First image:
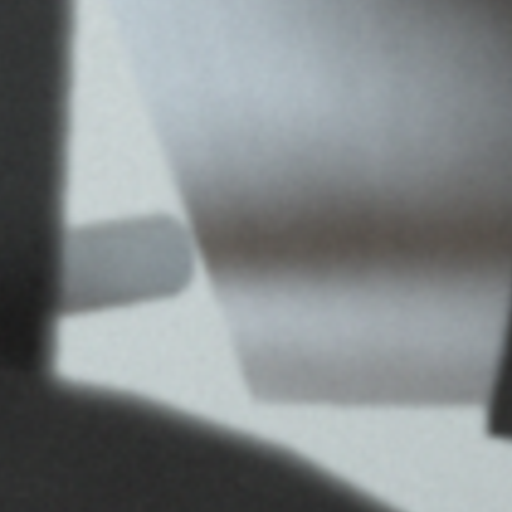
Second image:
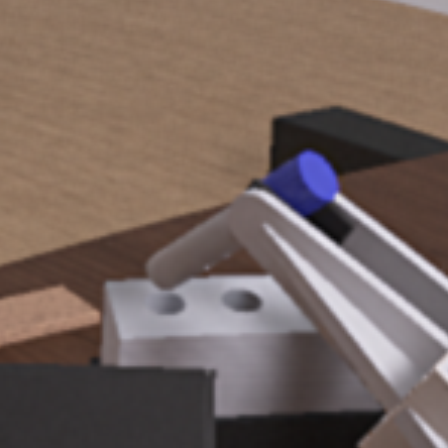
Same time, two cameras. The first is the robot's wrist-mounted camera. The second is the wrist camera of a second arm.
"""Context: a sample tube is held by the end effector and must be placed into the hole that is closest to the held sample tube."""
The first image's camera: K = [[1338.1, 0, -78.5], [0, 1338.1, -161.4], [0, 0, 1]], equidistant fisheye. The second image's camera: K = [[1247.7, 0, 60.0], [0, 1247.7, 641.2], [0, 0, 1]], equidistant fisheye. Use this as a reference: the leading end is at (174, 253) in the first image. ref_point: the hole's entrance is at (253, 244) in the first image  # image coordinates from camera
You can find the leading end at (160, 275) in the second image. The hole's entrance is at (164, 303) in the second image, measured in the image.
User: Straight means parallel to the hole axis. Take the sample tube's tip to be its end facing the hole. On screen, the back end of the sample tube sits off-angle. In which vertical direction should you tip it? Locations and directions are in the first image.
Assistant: Up

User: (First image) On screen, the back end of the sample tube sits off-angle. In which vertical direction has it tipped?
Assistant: Down

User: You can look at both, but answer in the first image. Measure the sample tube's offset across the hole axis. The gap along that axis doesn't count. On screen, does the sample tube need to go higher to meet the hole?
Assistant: Yes

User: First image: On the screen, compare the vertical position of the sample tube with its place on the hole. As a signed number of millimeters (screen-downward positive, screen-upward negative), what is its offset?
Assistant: +1.1 mm

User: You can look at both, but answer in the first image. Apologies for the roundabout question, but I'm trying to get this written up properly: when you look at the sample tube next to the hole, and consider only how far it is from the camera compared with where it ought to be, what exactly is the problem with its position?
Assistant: It's too far from the camera

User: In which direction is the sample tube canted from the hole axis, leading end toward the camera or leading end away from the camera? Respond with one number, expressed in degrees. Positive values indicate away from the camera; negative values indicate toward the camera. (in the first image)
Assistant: 40.6

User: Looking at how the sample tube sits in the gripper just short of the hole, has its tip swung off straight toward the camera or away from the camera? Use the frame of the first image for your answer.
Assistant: Its tip has swung 40.6° away from the camera.
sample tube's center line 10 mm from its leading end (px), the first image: (88, 268)
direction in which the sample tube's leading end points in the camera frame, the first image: [0.94, -0.02, 0.35]
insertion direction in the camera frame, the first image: [0.93, -0.04, -0.37]
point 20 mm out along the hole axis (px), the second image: (171, 231)
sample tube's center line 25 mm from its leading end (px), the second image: (234, 228)
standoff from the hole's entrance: 0.0084 m
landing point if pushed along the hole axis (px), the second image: (157, 304)
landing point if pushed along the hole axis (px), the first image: (254, 255)
